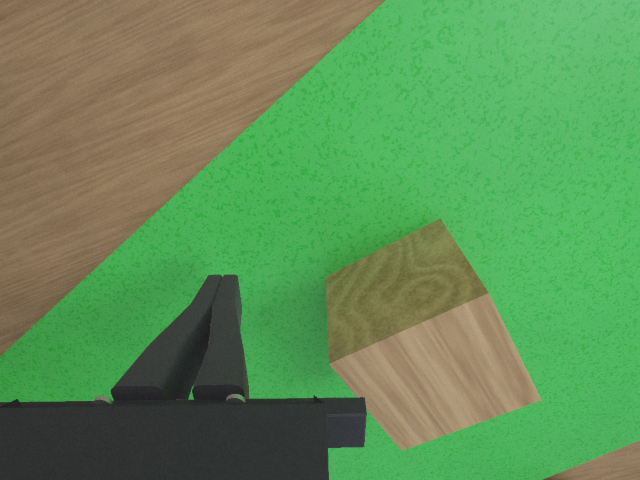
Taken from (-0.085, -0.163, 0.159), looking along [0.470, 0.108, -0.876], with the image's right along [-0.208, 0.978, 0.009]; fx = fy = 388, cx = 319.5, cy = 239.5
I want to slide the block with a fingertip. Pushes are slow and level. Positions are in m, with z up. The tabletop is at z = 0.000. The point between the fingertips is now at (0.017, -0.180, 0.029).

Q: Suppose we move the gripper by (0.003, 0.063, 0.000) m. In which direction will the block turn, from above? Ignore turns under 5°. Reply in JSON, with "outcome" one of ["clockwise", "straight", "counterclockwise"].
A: {"outcome": "straight"}
